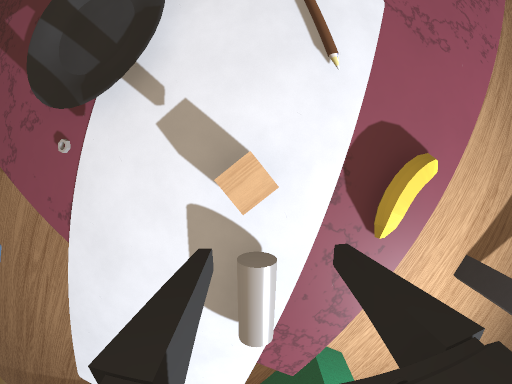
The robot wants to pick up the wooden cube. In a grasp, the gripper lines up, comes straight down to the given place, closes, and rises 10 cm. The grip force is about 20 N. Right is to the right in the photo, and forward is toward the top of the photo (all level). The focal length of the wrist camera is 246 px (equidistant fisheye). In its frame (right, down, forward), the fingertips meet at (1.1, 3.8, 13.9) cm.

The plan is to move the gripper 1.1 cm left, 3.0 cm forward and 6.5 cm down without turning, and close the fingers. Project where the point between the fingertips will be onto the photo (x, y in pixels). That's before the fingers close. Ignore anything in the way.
(253, 190)

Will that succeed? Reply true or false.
true

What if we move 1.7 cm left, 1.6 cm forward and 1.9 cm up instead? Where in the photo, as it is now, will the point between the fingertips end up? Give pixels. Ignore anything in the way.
(245, 244)

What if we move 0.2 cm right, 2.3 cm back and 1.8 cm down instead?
(274, 278)

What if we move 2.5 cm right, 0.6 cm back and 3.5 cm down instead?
(303, 244)

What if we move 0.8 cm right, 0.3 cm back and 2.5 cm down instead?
(282, 246)
